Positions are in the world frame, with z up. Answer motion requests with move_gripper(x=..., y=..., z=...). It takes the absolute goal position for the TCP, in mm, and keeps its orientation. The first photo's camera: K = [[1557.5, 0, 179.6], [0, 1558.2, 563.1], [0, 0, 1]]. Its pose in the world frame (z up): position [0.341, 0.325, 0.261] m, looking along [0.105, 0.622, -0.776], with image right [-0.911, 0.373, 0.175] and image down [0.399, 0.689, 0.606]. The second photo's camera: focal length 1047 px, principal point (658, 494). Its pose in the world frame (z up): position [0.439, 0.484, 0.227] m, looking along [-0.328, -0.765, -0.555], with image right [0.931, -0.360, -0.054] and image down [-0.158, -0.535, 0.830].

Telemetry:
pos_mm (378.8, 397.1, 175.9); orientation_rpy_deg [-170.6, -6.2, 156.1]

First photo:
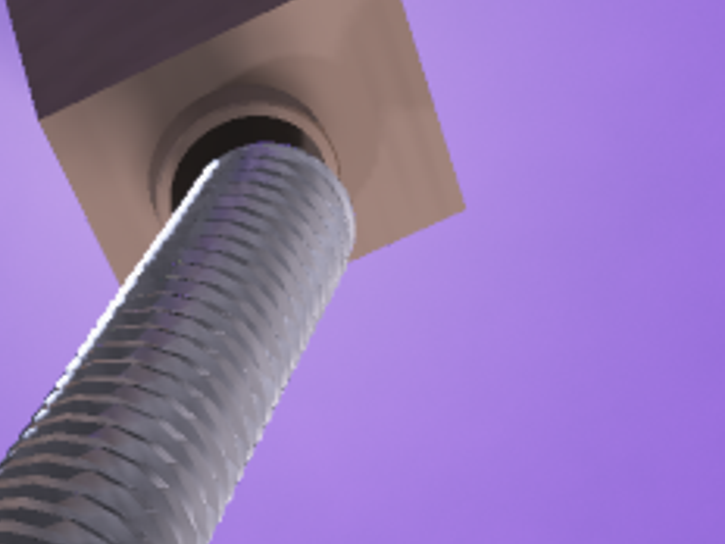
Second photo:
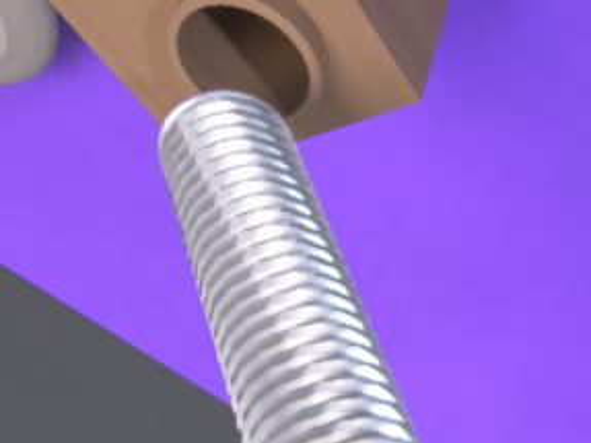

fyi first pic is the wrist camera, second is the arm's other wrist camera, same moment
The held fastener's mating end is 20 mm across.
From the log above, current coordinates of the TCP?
(378.8, 397.1, 175.9)

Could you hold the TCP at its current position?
move_gripper(x=378.8, y=397.1, z=175.9)

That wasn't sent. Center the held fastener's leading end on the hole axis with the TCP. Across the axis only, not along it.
move_gripper(x=379.9, y=400.5, z=175.9)
